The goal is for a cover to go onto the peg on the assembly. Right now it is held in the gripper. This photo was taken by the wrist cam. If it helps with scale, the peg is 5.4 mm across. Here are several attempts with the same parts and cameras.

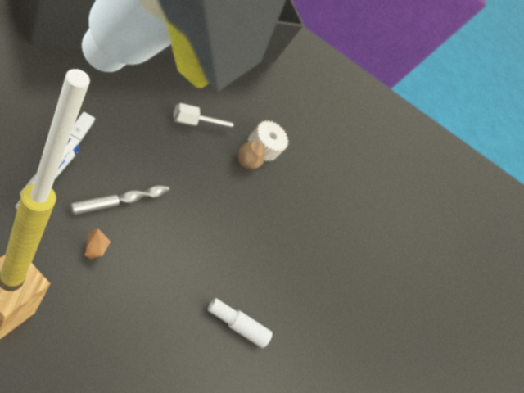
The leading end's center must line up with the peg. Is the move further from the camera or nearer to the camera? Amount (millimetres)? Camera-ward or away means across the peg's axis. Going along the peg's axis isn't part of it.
further, 1 mm

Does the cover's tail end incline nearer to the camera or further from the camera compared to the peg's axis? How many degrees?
nearer, 30.5°

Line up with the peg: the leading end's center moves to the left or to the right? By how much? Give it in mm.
left, 4 mm

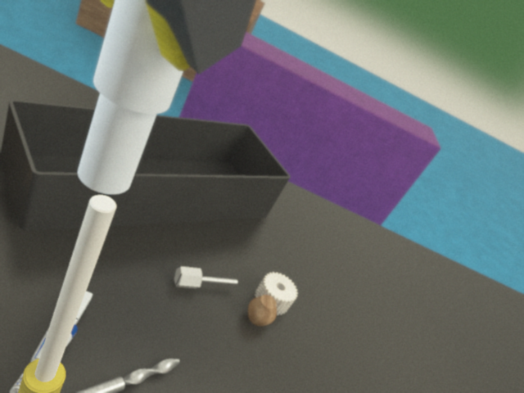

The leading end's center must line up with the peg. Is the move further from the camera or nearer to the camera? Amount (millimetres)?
further, 2 mm

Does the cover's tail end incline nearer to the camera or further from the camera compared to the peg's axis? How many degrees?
0.0°

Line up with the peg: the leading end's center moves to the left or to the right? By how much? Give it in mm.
right, 1 mm

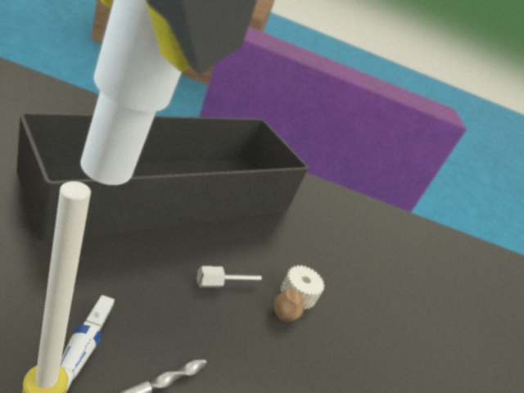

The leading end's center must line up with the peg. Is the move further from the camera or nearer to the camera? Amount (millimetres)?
nearer, 6 mm

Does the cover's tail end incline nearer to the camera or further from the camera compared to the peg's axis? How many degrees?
nearer, 6.4°

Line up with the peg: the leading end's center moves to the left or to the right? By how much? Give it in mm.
left, 5 mm
